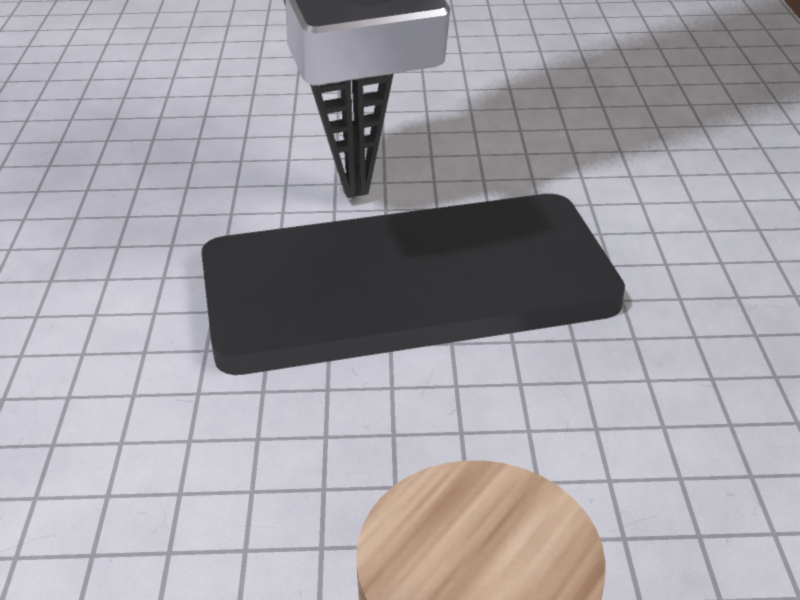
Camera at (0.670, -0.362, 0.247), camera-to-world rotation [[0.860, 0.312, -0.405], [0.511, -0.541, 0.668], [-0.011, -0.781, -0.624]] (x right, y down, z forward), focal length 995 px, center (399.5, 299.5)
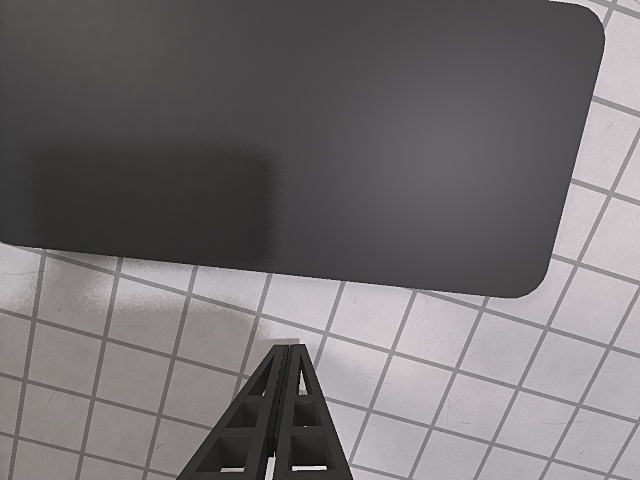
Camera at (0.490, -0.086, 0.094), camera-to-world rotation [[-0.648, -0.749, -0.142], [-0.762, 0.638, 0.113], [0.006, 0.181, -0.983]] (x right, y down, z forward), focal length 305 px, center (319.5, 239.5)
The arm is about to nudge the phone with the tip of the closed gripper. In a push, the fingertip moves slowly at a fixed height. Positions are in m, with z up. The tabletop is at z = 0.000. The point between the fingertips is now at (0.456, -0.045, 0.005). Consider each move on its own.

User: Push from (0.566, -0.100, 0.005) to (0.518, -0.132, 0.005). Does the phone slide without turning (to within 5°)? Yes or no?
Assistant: Yes

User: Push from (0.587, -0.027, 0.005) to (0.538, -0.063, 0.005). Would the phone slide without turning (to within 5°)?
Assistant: Yes
